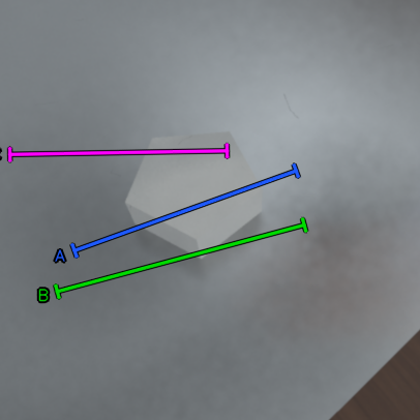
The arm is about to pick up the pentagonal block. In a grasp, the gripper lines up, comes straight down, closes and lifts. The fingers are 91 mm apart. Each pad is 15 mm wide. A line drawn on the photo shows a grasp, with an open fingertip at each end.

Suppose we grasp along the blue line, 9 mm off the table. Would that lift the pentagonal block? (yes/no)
yes
